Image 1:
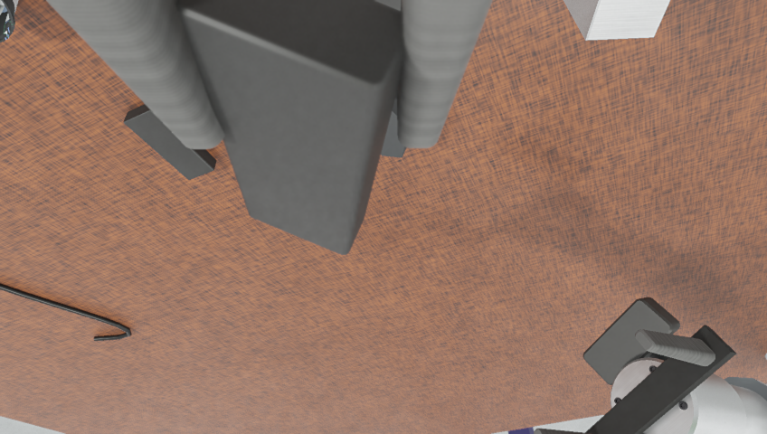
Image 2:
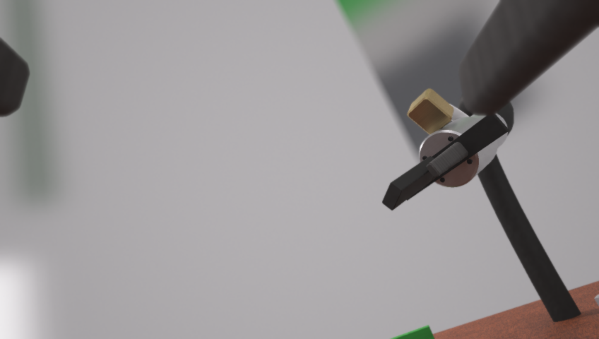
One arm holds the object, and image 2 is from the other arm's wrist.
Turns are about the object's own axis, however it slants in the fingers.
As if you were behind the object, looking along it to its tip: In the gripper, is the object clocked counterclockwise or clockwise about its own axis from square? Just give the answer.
Clockwise
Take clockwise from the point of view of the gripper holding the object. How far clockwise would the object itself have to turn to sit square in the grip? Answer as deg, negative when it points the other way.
-22
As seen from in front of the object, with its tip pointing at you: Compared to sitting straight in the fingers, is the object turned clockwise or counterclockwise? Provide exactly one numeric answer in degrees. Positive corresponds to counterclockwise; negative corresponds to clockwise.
22
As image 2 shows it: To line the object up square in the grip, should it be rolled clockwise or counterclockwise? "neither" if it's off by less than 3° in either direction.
Clockwise
